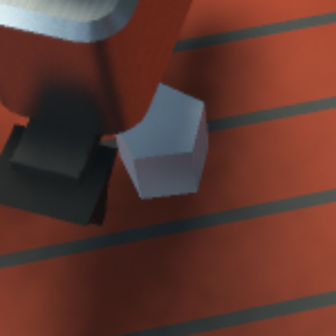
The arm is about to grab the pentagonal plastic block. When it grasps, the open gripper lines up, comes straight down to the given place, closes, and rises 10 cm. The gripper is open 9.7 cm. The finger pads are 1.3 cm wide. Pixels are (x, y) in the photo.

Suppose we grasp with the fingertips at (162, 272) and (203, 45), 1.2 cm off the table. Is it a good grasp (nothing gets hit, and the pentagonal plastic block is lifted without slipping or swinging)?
Yes.
